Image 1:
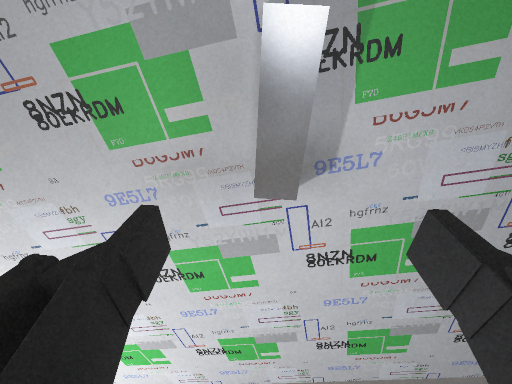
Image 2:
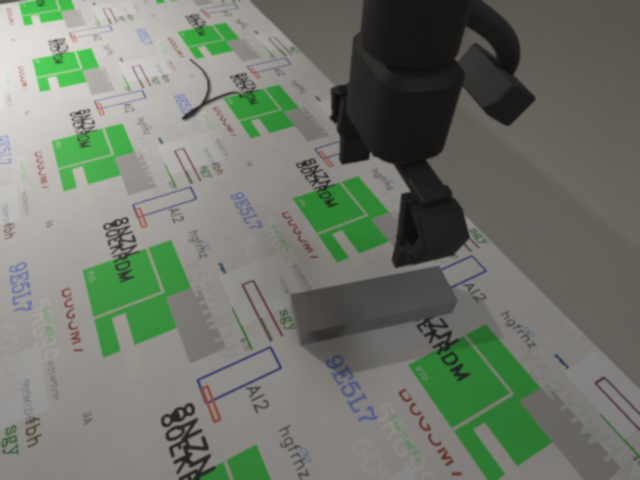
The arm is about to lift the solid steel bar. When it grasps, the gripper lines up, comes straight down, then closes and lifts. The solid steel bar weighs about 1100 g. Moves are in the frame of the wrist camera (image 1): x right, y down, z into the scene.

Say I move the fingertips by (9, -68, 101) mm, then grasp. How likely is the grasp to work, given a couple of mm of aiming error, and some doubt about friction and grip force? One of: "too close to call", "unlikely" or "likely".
too close to call

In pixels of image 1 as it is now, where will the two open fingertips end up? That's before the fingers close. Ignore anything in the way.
(223, 128) and (342, 129)

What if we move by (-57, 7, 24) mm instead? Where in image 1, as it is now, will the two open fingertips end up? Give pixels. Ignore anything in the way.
(72, 235) and (267, 239)

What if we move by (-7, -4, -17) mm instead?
(125, 225) and (430, 230)
